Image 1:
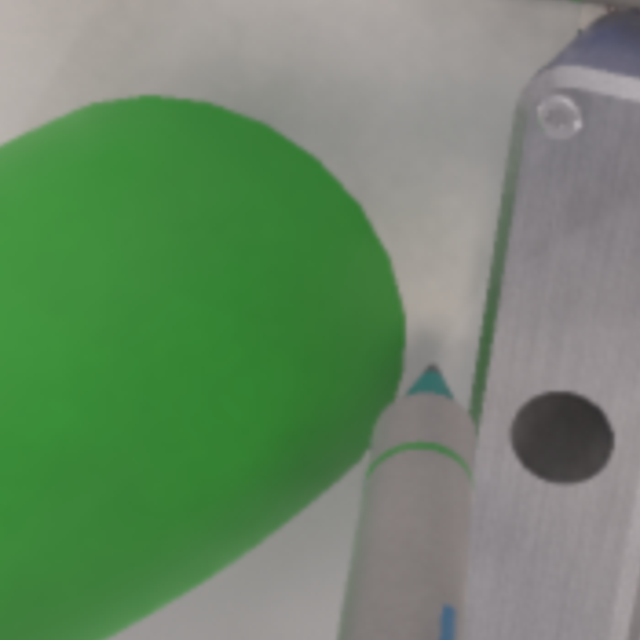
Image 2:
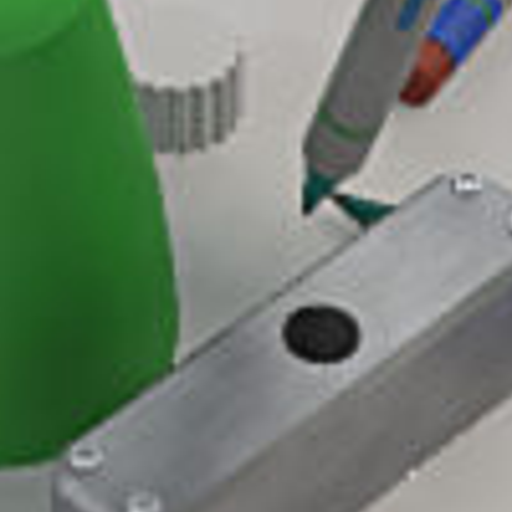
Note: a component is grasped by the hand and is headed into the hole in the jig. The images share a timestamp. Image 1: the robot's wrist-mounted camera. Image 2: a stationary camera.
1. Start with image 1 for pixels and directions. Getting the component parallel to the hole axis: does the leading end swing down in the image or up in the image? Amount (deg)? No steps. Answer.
2.4 deg down
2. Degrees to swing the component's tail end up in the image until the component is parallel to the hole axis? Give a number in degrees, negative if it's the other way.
2.4
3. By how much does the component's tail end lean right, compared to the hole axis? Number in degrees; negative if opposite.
13.5
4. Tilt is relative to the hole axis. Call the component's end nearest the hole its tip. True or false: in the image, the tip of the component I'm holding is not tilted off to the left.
False
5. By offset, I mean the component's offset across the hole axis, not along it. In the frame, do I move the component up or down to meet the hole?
down
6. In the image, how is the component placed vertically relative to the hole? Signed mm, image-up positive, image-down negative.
+13 mm
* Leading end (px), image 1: (433, 367)
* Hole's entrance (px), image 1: (562, 438)
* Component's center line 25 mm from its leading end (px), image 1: (420, 473)
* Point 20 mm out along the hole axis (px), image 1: (520, 518)
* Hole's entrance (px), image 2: (321, 334)
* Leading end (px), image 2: (304, 213)
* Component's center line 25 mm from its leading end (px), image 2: (347, 121)
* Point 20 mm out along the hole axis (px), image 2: (331, 245)
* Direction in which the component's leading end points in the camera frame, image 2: [-0.21, 0.44, 0.87]
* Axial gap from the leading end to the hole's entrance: 8 mm
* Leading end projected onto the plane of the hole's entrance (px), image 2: (301, 250)
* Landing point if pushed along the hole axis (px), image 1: (454, 339)
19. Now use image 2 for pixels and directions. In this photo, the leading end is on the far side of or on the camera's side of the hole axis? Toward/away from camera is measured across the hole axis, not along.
Far side
